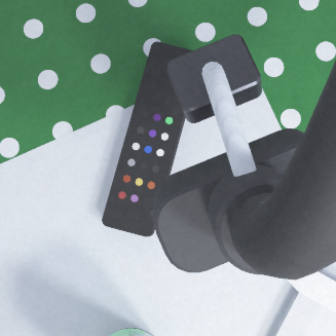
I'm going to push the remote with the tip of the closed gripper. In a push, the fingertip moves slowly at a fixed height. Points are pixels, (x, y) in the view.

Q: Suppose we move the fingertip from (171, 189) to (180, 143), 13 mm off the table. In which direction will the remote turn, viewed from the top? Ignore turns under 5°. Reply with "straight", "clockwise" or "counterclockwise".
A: straight
